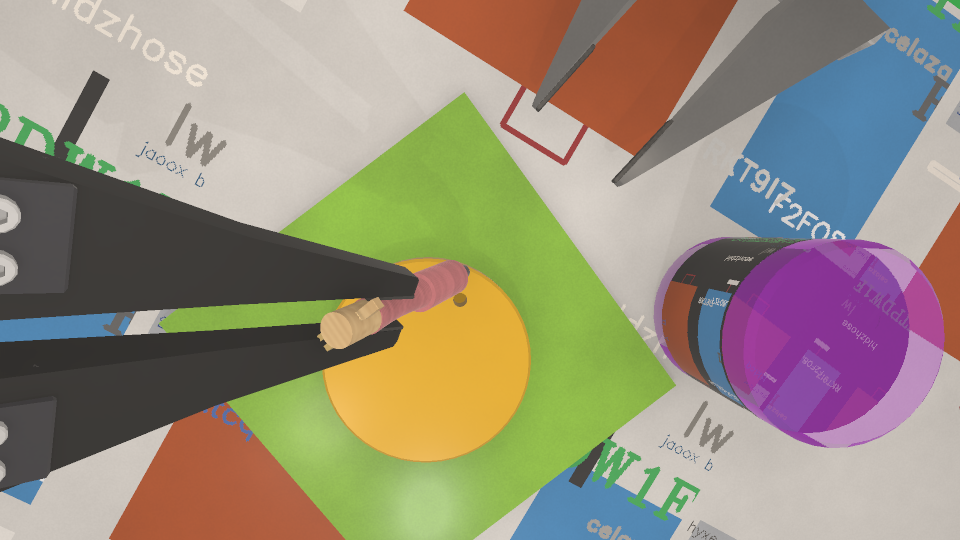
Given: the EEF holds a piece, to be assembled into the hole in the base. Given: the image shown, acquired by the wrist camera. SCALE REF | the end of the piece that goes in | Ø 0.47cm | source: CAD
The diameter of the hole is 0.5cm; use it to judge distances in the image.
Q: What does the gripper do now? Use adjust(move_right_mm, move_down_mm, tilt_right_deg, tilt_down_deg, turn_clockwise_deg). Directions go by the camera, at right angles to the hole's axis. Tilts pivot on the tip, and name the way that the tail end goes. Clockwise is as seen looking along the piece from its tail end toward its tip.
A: adjust(-1.3, 10.2, 26, -6, 0)
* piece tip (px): (463, 271)
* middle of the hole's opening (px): (460, 299)
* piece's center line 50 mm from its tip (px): (387, 307)
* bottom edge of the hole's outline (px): (460, 306)
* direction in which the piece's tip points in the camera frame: [0.36, -0.20, 0.91]
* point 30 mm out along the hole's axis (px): (463, 313)
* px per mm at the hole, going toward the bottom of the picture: 2.8
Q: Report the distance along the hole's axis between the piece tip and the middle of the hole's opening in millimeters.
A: Unclear when looking along the axis: about 0 to 13 mm. A look from the side would help.
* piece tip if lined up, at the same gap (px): (460, 300)
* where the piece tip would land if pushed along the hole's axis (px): (463, 271)
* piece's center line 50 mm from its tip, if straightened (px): (471, 287)
